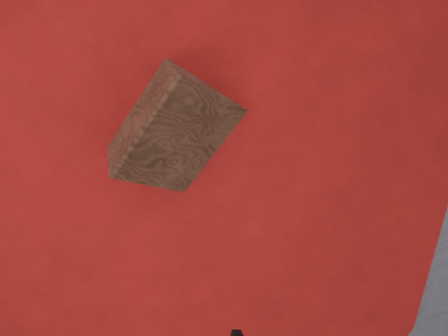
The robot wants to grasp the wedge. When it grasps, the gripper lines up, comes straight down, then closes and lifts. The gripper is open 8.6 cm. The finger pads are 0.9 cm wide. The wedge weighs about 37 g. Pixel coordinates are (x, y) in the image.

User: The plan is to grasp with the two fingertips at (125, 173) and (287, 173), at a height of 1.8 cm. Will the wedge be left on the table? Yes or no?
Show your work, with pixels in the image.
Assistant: Way in: a finger hits the wedge at (122, 179).
Answer: Yes
